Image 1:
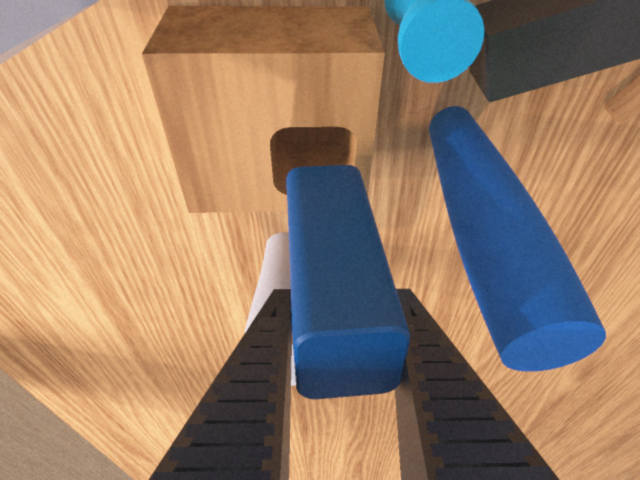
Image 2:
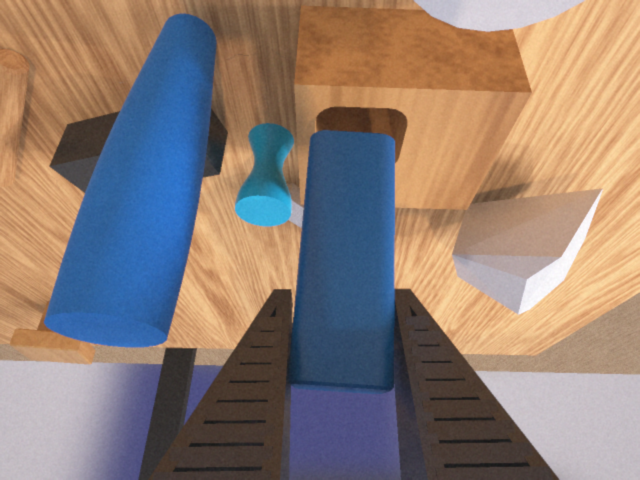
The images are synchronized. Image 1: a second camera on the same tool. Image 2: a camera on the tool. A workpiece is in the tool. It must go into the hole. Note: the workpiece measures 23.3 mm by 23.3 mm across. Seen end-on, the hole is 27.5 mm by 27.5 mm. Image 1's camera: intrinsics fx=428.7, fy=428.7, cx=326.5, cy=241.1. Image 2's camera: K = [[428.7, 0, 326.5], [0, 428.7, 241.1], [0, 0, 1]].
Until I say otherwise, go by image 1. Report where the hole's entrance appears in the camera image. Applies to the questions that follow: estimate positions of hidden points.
(313, 163)

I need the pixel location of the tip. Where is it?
(323, 196)

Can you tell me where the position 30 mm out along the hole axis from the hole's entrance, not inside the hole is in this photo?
(316, 228)

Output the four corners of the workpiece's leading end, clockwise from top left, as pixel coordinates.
(288, 168), (359, 165), (355, 222), (291, 225)

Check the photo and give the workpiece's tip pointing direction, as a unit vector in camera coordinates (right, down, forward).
[-0.09, -0.63, 0.77]

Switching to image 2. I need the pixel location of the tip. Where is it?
(350, 154)

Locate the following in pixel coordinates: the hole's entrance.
(359, 141)

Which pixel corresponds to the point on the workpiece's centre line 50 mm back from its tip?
(342, 327)

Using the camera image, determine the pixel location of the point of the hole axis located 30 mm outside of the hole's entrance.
(360, 222)

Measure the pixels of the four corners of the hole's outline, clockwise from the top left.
(314, 105), (411, 108), (395, 170), (315, 167)

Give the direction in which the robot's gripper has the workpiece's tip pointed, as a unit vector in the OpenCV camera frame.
[0.06, -0.93, 0.37]

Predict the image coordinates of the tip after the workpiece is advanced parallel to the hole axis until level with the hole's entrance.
(350, 128)

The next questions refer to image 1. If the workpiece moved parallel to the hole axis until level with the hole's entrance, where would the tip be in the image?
(322, 176)

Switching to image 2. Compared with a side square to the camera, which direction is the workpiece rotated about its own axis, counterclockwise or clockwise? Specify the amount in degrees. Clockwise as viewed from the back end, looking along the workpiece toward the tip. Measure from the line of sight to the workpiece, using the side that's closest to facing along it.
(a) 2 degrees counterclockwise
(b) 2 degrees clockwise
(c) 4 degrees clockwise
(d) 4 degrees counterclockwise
b

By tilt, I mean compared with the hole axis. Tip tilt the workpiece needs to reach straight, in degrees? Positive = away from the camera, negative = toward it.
+7°

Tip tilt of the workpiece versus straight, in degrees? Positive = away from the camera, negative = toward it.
-7°

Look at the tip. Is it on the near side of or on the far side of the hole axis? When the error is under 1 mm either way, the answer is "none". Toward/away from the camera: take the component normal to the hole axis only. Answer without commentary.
Near side

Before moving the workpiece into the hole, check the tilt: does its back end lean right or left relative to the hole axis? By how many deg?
Left, 3 degrees

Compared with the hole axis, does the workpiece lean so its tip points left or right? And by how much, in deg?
Right, 3 degrees
